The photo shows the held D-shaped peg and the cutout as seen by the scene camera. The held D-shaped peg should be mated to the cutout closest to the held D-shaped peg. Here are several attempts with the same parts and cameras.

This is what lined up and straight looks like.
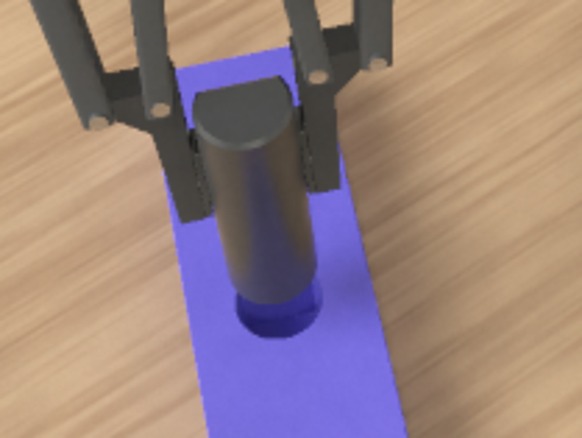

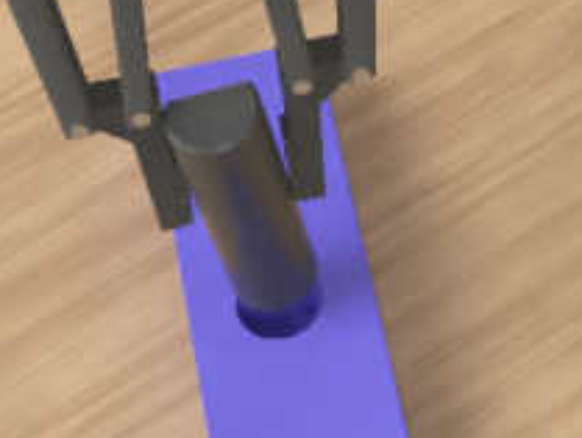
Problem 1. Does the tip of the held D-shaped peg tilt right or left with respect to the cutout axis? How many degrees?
right, 5 degrees
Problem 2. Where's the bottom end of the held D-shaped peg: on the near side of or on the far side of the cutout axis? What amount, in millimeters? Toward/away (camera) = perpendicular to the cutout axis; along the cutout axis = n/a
far side, 2.7 mm
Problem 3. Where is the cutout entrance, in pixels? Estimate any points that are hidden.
[279, 299]
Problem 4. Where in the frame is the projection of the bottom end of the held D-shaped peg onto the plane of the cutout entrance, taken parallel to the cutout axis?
[277, 290]
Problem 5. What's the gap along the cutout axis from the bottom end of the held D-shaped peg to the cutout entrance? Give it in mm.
10.6 mm
